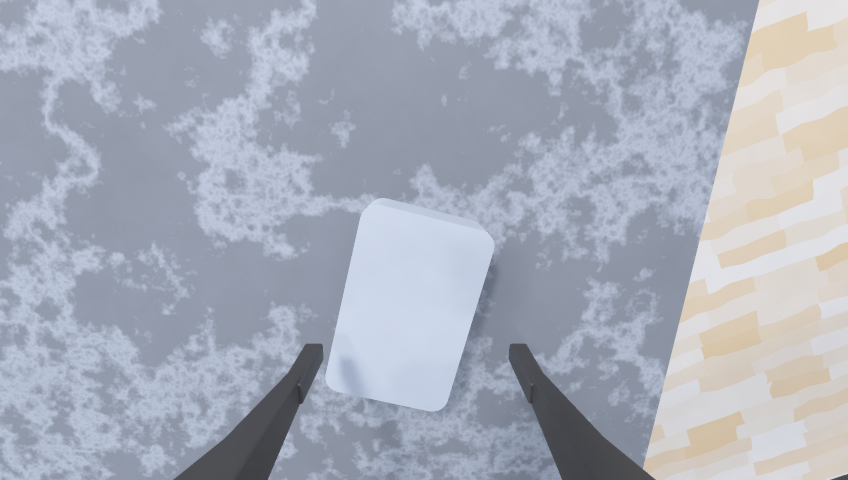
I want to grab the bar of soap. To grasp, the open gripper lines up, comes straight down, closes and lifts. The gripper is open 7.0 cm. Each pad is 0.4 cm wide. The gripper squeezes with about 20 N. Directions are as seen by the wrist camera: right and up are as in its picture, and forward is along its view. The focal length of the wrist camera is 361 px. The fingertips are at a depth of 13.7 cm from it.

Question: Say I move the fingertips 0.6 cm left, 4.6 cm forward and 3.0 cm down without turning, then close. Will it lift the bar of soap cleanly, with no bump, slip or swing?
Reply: No

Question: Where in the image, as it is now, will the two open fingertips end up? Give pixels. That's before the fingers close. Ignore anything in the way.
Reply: (337, 382) and (475, 382)

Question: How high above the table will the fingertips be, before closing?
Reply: 1.2 cm
